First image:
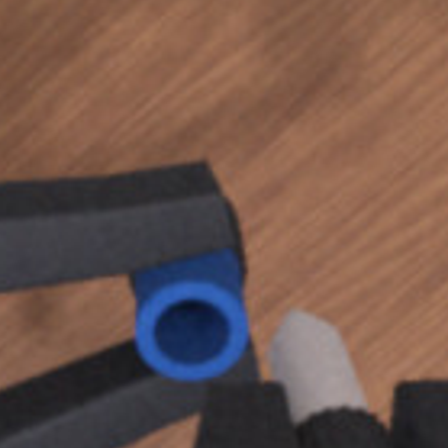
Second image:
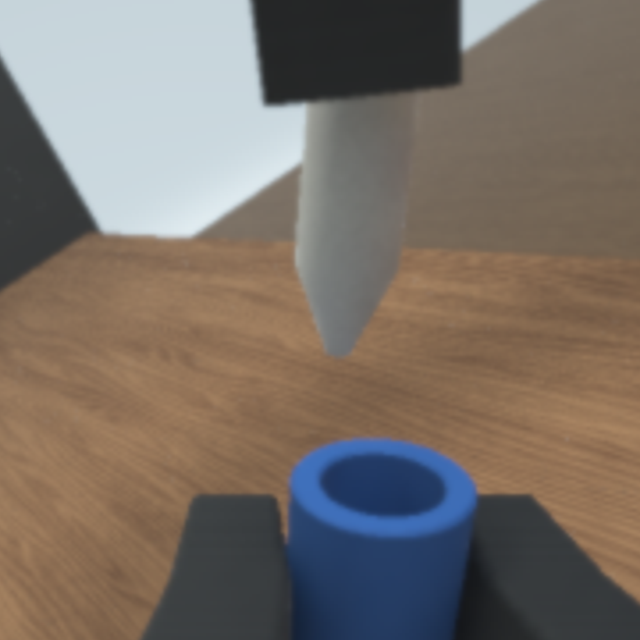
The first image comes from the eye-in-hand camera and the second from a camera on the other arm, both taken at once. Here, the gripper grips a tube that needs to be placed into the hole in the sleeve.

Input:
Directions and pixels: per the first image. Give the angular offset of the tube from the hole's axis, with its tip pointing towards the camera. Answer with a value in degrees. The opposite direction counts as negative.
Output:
1
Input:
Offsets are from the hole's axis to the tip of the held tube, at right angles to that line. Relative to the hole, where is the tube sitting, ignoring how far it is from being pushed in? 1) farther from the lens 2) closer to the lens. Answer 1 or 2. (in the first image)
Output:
2
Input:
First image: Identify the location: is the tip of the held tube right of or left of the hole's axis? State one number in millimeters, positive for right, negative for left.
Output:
15.5
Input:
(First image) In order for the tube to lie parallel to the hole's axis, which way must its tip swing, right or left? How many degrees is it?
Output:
2 degrees right
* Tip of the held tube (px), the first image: (294, 316)
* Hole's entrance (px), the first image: (192, 333)
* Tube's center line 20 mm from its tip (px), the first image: (319, 395)
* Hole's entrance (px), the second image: (383, 481)
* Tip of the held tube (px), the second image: (337, 352)
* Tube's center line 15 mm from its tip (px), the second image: (352, 207)
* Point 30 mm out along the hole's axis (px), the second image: (420, 158)
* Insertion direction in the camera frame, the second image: [0.00, 0.83, 0.56]
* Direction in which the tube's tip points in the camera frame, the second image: [-0.02, 0.85, 0.53]
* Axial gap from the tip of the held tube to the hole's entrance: 6.4 mm
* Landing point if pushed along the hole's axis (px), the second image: (333, 406)
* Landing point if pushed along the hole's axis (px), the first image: (289, 296)
